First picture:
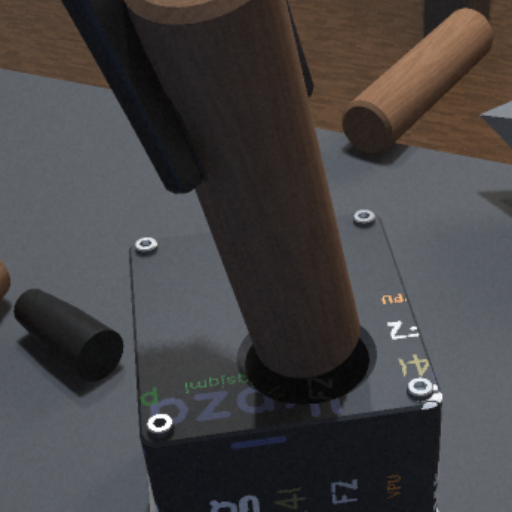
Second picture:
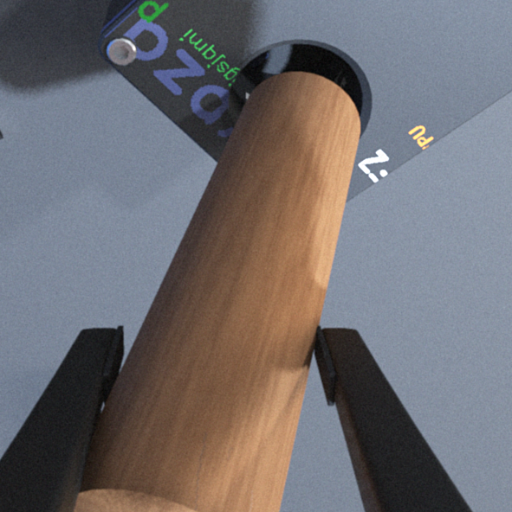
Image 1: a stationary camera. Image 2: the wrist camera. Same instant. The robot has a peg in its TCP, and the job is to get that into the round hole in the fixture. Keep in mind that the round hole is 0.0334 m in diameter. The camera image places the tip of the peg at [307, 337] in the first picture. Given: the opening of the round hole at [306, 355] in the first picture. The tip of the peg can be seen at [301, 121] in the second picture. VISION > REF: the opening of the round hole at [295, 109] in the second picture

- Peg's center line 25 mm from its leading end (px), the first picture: [289, 277]
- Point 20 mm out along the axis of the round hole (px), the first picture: [302, 296]
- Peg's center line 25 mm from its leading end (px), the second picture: [282, 179]
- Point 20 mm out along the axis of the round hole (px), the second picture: [302, 153]
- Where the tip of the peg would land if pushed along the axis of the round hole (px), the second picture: [300, 109]
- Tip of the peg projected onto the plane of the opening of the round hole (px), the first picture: [308, 353]

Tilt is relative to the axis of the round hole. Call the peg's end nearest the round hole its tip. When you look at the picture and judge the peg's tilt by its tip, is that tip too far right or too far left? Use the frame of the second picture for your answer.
The tip is too far right.

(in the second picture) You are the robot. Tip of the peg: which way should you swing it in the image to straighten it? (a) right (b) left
b

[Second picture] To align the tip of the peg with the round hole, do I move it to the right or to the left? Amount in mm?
1.0 mm left

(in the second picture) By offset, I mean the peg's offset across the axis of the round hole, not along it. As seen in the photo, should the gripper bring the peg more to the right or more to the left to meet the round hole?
It should bring it more to the left.
